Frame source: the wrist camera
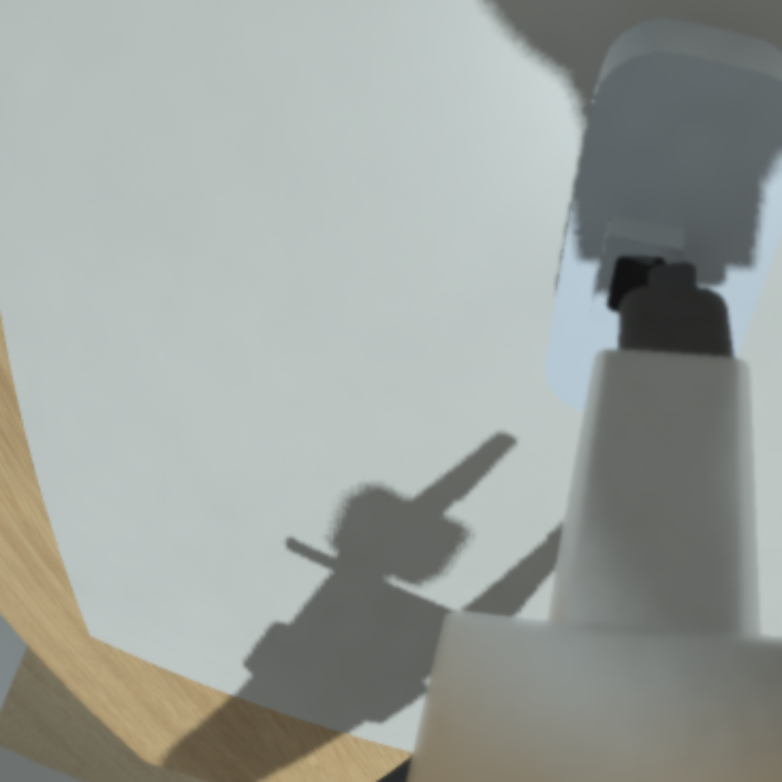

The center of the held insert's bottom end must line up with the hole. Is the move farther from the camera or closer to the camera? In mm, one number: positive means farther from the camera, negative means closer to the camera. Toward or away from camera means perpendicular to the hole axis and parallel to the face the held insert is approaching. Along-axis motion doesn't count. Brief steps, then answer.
Tip at x=670, y=288, hole at x=634, y=287
Gap along the axis ≈ 1.0 mm
Pushed straight in, it lands at x=670, y=284
Its miss has a component of 4.4 px closer to the camera
Scale that way ≈ 4.69 px/mm
Offset = 4.4 / 4.69 = 0.9 mm
So: 0.9
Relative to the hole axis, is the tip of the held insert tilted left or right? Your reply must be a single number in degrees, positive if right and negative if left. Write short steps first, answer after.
Tip at x=670, y=288
10 mm back along its center line: x=671, y=325
If it were straight, that would be at x=669, y=324
The difference has a component of 2.5 px right
At about 6.19 px/mm, that's 2.5 / 6.19 = 0.4 mm
Its rear end leans asin(0.4 / 10) = 2° that way, so its tip points left
So: -2
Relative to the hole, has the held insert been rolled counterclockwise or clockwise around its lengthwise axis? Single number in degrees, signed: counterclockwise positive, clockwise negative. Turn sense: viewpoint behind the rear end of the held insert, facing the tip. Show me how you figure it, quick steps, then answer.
Across its tip, its midline runs from x=651, y=287 to x=689, y=288
Matched to the hole, that would run from x=651, y=285 to x=688, y=291
So it's rolled about 10° counterclockwise
So: 10
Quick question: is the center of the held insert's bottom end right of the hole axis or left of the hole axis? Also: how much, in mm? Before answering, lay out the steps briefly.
Tip at x=670, y=288, hole at x=634, y=287
Gap along the axis ≈ 1.0 mm
Pushed straight in, it lands at x=670, y=284
Its miss has a component of 35.4 px right
Scale that way ≈ 5.79 px/mm
Offset = 35.4 / 5.79 = 6.1 mm
So: 6.1 mm right
